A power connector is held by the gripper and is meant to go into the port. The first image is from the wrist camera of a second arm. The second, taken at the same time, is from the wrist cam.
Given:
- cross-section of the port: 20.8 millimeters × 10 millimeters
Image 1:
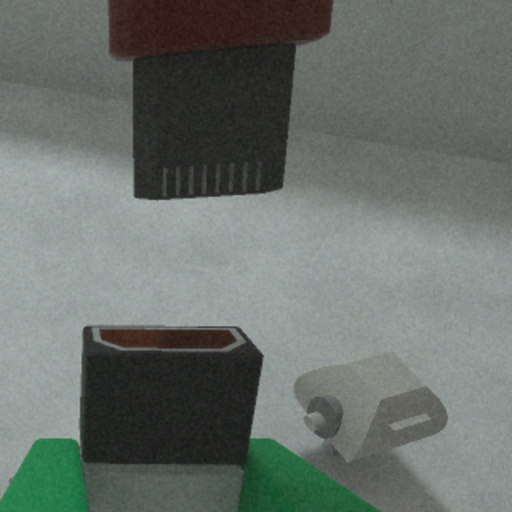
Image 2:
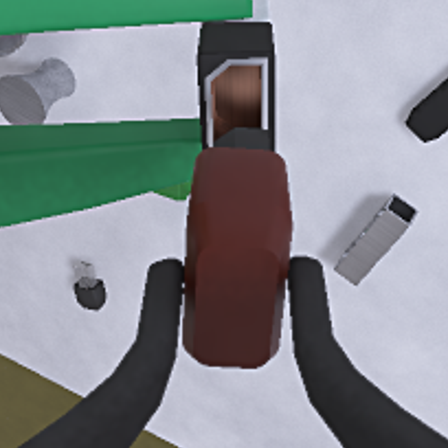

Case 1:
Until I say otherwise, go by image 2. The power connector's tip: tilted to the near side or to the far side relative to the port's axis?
Far side

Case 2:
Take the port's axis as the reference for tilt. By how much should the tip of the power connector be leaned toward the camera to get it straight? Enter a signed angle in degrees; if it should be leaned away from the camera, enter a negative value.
4°

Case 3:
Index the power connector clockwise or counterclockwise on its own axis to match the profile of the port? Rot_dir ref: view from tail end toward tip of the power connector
Counterclockwise

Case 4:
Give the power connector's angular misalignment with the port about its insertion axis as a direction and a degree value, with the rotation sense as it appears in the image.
clockwise 5 deg

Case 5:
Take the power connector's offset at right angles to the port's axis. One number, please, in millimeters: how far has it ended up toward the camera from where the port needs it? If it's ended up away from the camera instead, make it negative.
-3.3 mm

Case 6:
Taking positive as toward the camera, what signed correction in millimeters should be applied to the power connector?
+3.3 mm
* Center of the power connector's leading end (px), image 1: x=206, y=193
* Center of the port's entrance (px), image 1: x=168, y=338
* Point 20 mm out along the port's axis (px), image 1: x=181, y=199
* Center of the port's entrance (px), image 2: x=237, y=115
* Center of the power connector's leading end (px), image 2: x=237, y=180
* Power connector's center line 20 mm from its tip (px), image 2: x=236, y=232
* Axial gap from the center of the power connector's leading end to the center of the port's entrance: 20.9 mm
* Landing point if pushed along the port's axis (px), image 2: x=237, y=130
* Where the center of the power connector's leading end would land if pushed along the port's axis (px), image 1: x=190, y=339

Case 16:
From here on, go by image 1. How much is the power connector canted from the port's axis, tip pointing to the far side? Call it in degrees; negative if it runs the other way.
1
